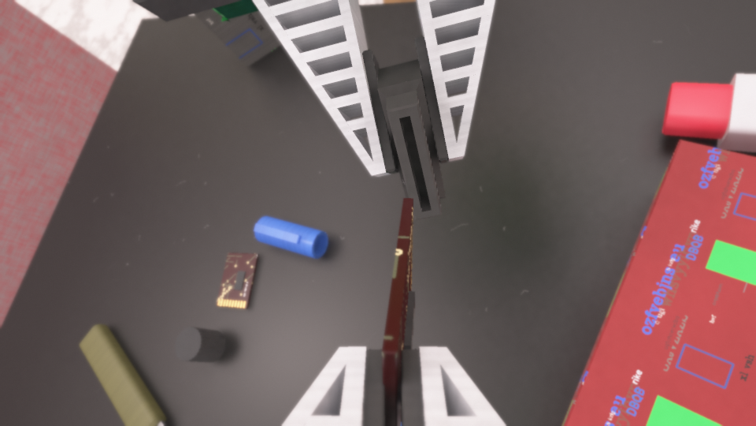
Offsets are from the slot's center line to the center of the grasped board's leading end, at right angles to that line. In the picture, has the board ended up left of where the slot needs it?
Yes

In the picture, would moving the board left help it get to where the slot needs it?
No

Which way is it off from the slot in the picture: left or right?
Left

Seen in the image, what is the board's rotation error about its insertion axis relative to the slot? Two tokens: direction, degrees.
clockwise 13

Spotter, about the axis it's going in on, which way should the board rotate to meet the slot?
Counterclockwise

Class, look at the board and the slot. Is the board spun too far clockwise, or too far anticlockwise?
clockwise

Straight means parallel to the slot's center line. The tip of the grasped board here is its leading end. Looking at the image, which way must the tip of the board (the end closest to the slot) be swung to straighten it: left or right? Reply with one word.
left

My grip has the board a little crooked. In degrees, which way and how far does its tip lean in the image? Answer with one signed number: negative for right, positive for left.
-6°

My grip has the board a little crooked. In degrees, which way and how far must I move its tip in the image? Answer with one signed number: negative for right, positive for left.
6°

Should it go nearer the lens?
Yes

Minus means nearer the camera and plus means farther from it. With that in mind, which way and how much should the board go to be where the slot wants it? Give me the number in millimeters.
-5.5 mm

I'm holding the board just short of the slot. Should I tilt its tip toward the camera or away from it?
Toward the camera.
